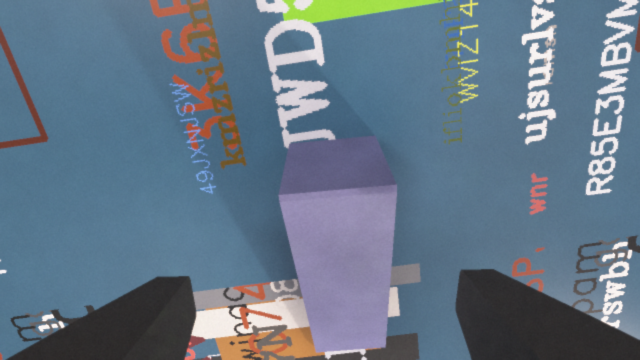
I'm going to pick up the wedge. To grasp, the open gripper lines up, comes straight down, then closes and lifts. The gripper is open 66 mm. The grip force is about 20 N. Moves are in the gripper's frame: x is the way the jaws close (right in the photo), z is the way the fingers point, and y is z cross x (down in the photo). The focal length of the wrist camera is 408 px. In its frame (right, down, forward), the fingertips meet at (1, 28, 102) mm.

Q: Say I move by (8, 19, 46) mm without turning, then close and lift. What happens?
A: It's held firmly, and lifts cleanly.

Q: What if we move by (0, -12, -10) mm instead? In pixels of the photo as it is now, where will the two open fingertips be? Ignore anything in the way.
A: (173, 279) and (477, 272)

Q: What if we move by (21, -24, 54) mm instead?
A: (285, 137) and (475, 132)

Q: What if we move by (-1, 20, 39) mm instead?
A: (229, 269) and (414, 265)

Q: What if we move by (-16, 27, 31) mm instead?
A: (183, 300) and (373, 296)

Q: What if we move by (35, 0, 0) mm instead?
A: (335, 291) and (600, 285)
